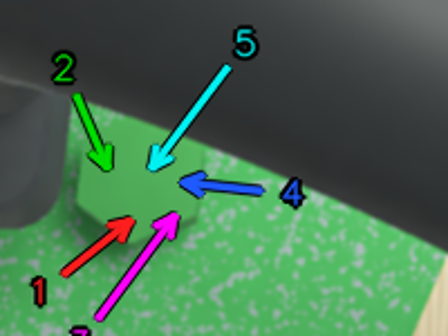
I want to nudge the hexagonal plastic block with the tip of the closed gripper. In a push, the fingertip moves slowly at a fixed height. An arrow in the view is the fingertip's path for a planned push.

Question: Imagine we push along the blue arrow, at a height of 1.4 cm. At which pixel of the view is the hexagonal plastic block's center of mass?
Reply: (142, 179)

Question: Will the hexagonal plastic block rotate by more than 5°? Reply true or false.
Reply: false
